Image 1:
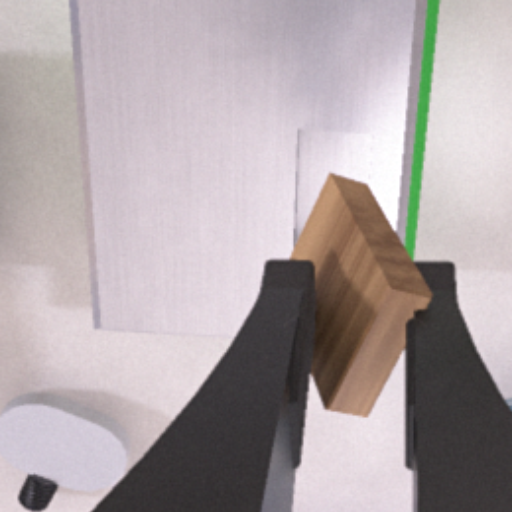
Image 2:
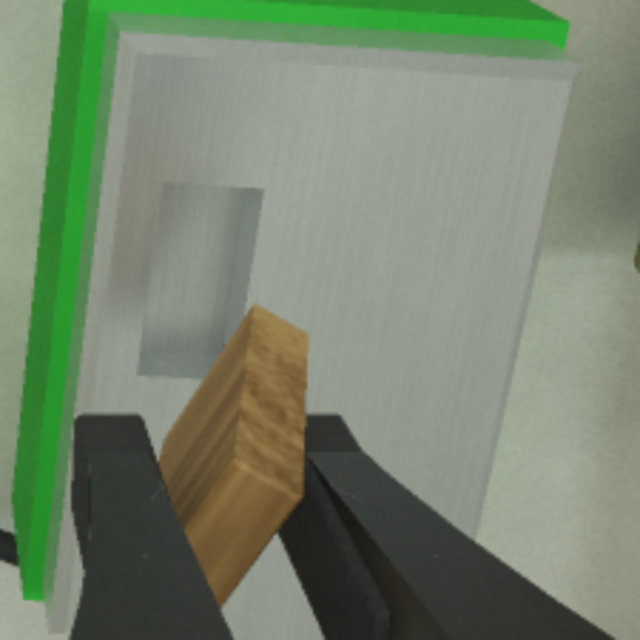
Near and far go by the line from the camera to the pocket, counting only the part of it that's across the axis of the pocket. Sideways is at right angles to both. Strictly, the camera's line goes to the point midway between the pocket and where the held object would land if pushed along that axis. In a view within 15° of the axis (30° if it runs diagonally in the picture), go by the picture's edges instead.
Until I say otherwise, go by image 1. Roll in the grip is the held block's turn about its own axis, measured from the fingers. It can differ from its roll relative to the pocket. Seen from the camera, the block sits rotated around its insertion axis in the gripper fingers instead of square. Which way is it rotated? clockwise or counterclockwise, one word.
clockwise

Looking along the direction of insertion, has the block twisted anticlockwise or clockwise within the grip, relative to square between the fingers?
clockwise

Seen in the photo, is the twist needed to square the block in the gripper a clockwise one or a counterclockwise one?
It's a counterclockwise twist.

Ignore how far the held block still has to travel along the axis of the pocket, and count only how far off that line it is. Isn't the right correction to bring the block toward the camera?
No

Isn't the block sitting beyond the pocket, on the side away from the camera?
No

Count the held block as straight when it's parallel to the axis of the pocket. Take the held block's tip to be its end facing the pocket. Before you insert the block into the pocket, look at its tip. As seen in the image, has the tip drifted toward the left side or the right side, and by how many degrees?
The left side, 17.0 degrees

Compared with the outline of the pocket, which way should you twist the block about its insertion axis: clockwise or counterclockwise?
Twist it counterclockwise.

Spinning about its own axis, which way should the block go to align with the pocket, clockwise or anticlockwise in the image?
It should go anticlockwise.

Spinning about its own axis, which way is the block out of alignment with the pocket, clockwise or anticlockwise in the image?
It's out clockwise.

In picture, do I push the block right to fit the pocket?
Yes
